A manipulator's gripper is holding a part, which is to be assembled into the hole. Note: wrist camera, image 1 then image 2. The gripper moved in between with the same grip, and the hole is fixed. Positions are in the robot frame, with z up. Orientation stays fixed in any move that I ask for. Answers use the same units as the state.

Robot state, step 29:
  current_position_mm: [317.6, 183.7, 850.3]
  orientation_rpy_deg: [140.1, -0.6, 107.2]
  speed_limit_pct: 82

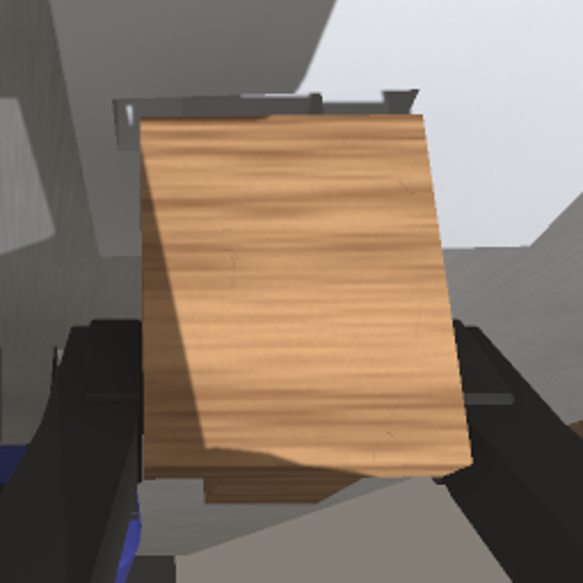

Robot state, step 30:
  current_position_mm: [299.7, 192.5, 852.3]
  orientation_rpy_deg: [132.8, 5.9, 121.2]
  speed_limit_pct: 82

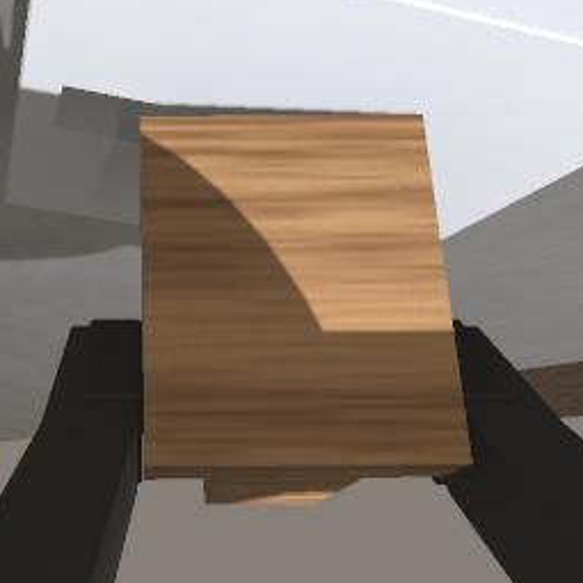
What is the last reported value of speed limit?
82%
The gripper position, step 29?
[317.6, 183.7, 850.3]
